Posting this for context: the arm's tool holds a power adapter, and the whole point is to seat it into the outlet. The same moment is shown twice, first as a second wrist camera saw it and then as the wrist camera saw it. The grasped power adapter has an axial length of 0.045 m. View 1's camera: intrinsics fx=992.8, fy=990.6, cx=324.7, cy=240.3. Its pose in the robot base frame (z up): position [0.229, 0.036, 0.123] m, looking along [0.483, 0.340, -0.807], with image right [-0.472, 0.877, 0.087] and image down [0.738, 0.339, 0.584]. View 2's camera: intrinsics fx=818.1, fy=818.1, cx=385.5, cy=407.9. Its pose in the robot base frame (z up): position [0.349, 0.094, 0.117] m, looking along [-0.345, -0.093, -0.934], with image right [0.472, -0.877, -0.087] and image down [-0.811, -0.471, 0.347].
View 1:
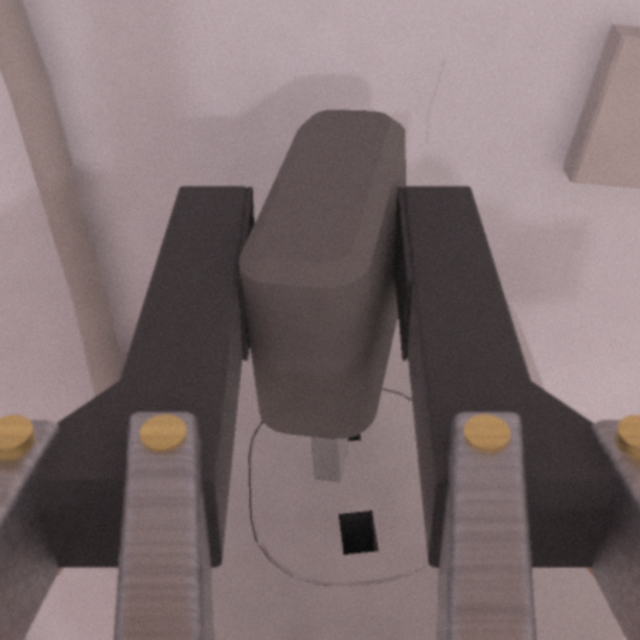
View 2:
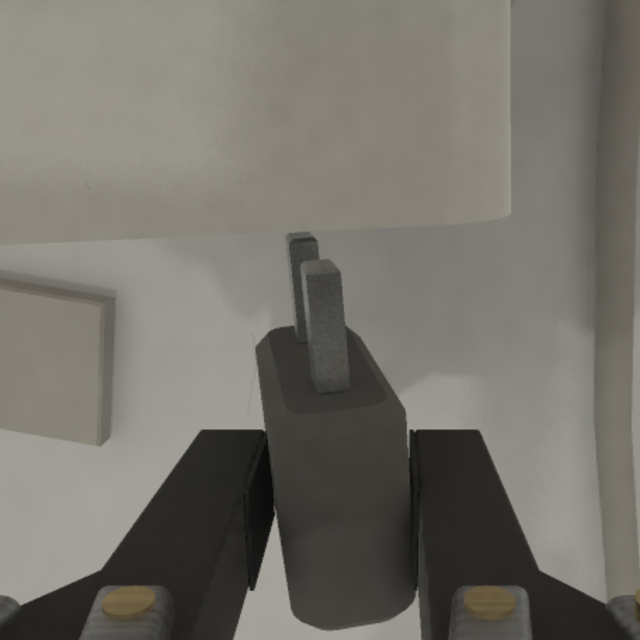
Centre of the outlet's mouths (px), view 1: (350, 475)
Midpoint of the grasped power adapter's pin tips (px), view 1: (344, 415)
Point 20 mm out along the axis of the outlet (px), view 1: (344, 385)
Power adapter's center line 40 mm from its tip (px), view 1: (330, 206)
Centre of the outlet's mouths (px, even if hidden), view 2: (295, 192)
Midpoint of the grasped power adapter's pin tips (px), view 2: (309, 248)
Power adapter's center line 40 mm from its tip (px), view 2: (334, 521)
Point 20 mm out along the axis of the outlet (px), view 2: (310, 354)
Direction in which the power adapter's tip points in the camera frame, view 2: [-0.06, -0.93, -0.37]
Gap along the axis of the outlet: 8 mm
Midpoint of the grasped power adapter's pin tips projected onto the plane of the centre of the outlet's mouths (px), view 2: (303, 187)
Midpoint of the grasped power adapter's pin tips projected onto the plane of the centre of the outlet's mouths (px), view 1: (347, 448)

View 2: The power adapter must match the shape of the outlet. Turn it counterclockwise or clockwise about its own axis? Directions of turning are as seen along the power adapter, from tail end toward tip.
Counterclockwise

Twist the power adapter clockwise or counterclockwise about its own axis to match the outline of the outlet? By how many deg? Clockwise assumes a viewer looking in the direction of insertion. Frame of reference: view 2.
Counterclockwise, 16°

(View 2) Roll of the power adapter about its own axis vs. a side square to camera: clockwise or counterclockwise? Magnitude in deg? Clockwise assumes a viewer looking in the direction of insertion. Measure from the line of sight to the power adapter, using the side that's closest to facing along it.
Clockwise, 5°

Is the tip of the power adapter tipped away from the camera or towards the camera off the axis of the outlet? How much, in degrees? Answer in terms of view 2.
Towards, 1°

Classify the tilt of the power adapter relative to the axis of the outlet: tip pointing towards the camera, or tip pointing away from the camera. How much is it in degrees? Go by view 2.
Towards, 1°

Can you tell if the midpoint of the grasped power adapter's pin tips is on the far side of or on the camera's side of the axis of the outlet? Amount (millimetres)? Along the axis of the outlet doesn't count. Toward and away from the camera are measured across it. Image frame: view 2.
Far side, 6 mm

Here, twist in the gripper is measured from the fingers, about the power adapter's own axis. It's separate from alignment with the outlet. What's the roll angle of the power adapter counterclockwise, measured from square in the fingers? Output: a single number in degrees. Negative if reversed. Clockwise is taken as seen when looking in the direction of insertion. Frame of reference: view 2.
-11
